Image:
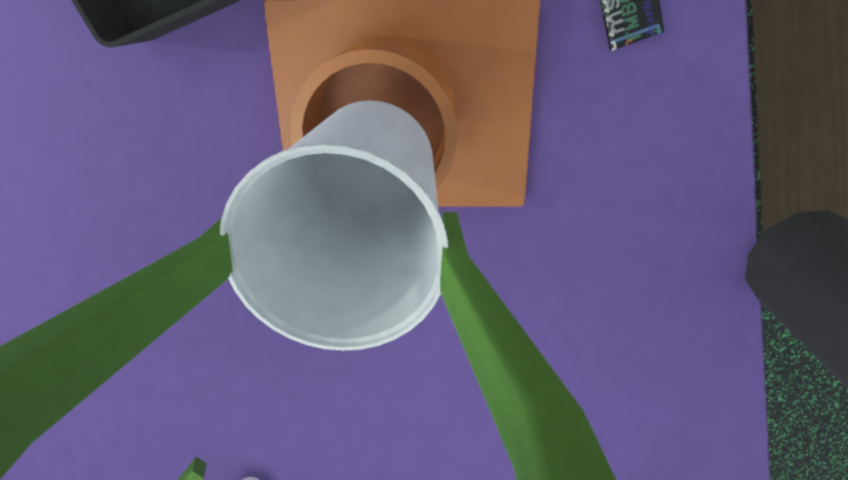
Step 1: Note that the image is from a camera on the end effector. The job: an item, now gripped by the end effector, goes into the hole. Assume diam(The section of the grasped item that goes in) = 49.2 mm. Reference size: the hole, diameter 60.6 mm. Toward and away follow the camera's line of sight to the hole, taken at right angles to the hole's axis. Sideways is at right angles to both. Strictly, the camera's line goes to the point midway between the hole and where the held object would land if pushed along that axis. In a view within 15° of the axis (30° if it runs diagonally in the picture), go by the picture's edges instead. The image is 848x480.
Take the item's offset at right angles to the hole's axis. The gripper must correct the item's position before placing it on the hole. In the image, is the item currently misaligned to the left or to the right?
To the right

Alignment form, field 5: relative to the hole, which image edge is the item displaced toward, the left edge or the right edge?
Right edge

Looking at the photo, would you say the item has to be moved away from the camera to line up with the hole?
No
